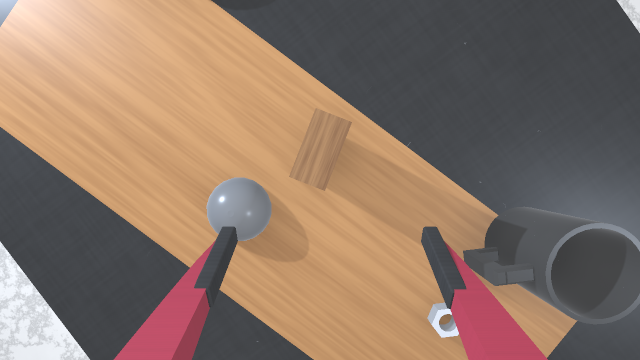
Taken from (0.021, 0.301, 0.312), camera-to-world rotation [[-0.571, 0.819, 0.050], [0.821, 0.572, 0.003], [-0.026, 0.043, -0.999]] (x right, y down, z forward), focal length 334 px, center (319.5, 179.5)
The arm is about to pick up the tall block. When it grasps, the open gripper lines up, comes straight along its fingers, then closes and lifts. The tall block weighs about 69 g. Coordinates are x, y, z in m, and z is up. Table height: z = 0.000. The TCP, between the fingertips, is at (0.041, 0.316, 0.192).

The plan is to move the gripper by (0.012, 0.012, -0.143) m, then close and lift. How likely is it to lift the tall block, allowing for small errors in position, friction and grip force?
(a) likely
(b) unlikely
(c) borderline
b

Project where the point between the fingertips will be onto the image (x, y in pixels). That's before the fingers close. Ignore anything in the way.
(332, 217)

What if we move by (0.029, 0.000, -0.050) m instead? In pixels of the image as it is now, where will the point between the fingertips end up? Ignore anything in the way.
(296, 259)

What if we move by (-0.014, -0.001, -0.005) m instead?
(346, 200)

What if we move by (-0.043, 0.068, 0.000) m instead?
(554, 244)

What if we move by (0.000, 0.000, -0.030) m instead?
(328, 220)

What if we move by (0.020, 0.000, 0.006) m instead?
(295, 284)

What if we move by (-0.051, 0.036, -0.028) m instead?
(462, 174)

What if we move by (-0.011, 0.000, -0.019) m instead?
(343, 204)

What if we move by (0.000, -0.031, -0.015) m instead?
(267, 183)
